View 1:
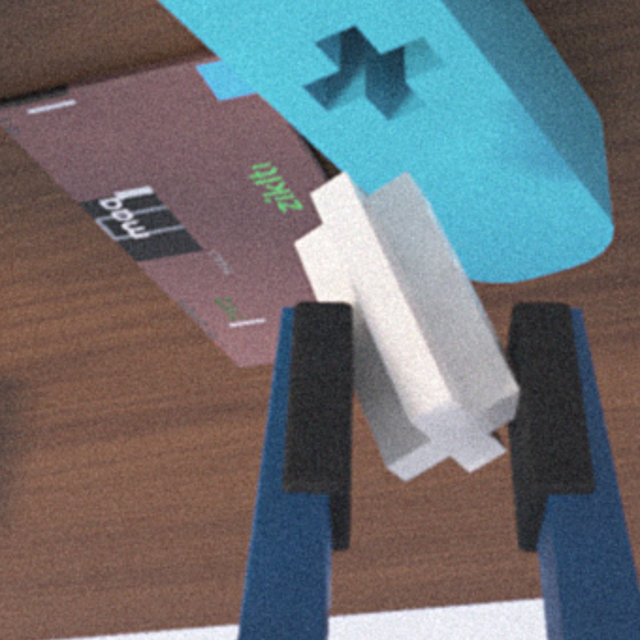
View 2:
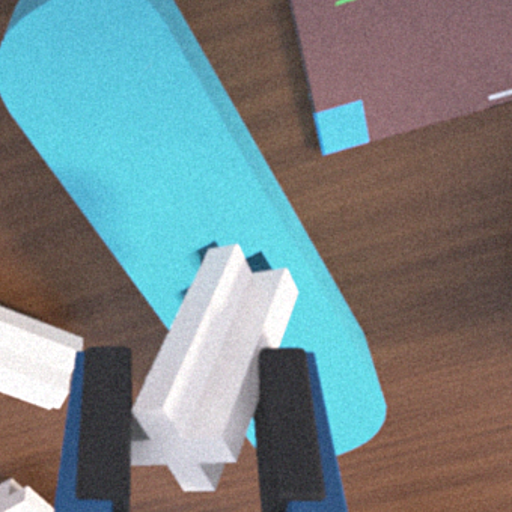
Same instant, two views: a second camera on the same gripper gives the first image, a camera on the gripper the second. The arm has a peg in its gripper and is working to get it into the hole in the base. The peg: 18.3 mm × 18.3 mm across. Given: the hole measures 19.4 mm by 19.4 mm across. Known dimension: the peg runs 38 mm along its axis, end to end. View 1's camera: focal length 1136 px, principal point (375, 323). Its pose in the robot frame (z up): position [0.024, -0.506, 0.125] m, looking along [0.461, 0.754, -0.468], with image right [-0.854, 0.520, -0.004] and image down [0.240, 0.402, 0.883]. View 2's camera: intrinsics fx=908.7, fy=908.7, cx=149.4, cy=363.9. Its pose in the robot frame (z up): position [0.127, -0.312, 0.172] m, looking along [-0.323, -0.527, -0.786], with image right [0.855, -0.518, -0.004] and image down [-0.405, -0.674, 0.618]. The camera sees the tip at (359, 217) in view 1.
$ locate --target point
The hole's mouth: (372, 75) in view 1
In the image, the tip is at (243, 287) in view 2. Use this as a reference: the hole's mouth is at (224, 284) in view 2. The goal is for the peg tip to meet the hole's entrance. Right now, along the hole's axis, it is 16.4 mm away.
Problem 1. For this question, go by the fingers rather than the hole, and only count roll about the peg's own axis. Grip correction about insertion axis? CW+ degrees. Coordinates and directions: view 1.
+28°
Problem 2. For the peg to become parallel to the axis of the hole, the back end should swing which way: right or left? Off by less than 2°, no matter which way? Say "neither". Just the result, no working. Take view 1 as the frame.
Left
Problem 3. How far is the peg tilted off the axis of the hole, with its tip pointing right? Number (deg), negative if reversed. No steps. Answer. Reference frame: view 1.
-19
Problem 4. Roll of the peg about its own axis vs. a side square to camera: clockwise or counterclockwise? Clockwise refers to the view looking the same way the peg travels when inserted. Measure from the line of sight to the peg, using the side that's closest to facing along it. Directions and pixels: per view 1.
Counterclockwise
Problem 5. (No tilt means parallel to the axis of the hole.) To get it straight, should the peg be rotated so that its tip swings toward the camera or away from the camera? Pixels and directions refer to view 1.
Toward the camera
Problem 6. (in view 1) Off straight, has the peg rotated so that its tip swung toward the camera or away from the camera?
Away from the camera
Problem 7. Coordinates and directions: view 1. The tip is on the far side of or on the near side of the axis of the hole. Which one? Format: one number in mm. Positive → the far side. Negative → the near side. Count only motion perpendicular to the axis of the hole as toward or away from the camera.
10.2
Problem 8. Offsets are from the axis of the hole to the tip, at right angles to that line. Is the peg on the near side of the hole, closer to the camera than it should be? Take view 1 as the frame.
No
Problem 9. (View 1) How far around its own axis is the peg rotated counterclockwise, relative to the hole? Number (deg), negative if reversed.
-5
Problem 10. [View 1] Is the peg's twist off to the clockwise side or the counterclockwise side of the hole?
clockwise
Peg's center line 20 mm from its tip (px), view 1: (409, 325)
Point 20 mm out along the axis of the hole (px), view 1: (371, 197)
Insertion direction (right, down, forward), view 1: [0.00, -0.88, 0.47]
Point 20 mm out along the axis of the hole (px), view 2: (231, 346)
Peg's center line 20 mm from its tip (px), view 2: (209, 368)
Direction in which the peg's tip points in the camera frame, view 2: [0.34, -0.70, 0.63]
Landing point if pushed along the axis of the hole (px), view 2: (236, 239)
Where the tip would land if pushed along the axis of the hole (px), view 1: (360, 122)
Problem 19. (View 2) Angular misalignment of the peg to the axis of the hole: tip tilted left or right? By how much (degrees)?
Right, 21°
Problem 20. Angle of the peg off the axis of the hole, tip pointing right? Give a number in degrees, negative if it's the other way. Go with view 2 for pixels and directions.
21
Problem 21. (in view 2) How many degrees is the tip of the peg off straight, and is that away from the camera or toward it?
6°, toward the camera
